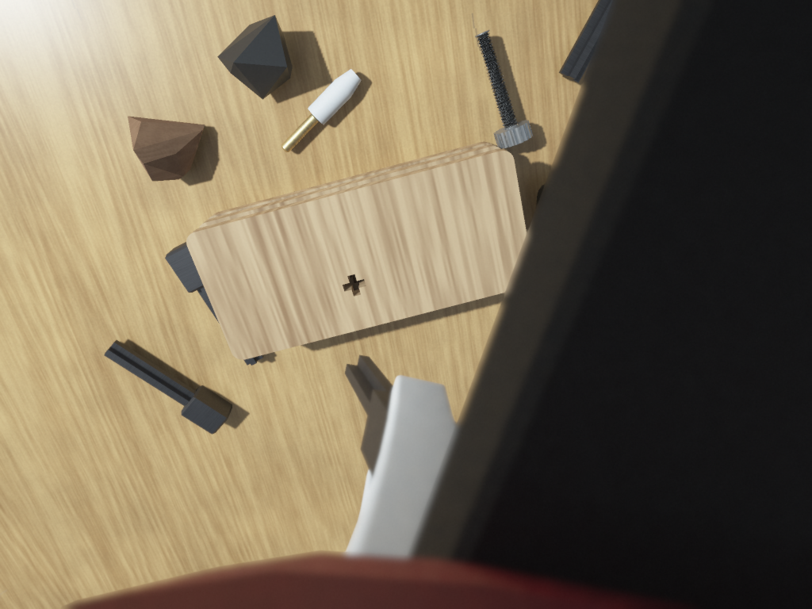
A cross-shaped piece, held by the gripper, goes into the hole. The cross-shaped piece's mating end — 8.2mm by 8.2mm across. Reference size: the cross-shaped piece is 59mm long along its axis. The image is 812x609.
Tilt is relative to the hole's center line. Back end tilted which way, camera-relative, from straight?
Toward the camera.
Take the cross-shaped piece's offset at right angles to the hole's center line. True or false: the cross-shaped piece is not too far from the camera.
True
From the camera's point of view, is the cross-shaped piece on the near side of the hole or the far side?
The near side.
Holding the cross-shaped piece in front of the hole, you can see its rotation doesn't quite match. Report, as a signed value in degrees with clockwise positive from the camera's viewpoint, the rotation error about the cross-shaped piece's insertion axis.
+28 degrees
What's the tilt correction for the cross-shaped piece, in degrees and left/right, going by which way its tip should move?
9° right
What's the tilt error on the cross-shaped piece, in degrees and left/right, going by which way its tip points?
9° left
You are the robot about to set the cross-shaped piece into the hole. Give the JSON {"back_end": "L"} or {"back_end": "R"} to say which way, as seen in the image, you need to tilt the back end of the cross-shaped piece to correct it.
{"back_end": "L"}
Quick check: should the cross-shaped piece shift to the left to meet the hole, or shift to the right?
It should shift to the left.
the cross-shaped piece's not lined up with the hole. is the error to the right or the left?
to the right
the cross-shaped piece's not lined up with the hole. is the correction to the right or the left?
to the left
